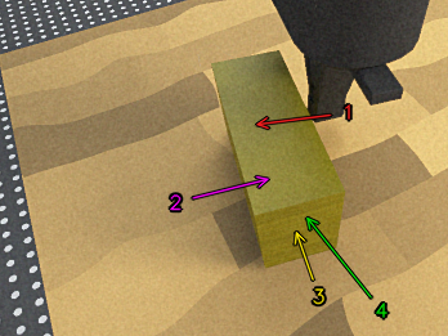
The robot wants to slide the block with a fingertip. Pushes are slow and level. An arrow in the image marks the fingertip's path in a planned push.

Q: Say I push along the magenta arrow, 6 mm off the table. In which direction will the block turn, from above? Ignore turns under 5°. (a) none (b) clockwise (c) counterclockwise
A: a
